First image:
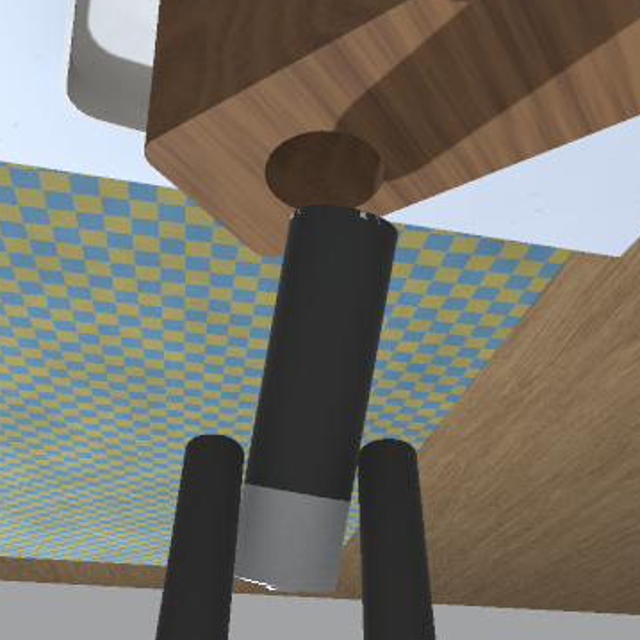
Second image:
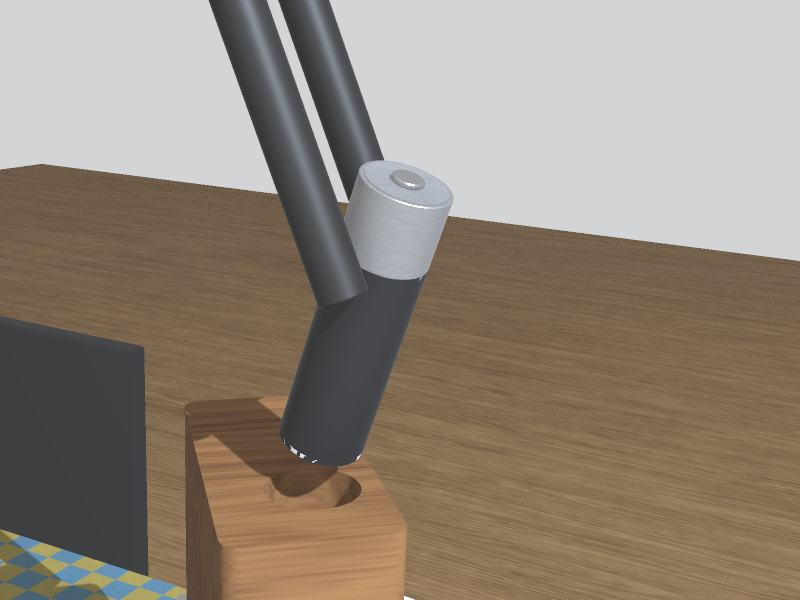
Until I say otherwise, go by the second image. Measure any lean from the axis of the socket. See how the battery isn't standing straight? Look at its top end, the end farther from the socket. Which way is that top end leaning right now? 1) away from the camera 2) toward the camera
2
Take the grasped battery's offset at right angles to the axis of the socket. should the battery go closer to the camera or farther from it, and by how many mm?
closer to the camera, 3.7 mm
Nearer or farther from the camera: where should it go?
nearer
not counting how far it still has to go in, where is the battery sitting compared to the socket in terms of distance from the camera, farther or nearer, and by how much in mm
farther, 3.7 mm
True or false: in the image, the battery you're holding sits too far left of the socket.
False
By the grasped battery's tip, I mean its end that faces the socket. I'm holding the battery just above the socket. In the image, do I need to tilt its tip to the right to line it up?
Yes
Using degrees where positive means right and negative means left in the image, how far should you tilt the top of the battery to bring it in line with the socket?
-13.8°
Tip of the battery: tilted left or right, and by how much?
Left by 13.8°
